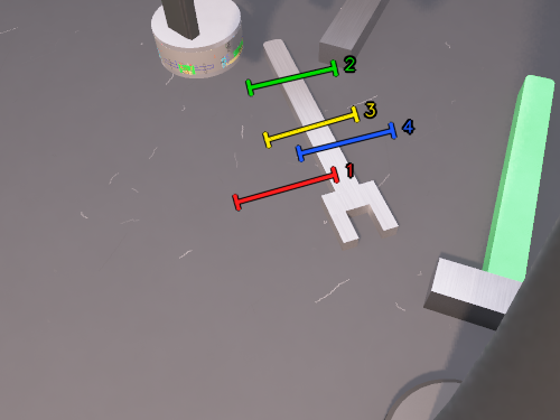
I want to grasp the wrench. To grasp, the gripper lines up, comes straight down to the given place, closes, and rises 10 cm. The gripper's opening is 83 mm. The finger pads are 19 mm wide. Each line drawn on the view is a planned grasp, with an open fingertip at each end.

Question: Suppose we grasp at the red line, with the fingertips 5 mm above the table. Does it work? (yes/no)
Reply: no
